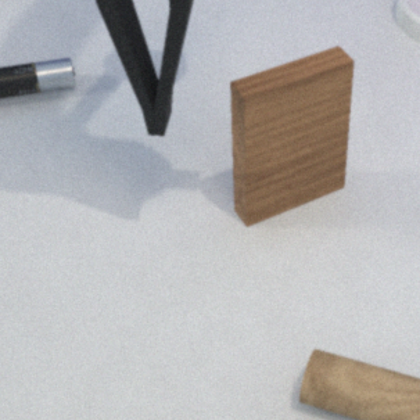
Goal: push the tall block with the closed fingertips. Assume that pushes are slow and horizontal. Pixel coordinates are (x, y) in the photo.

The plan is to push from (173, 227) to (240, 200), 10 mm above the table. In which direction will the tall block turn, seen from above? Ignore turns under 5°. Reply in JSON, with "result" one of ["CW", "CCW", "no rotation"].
{"result": "no rotation"}
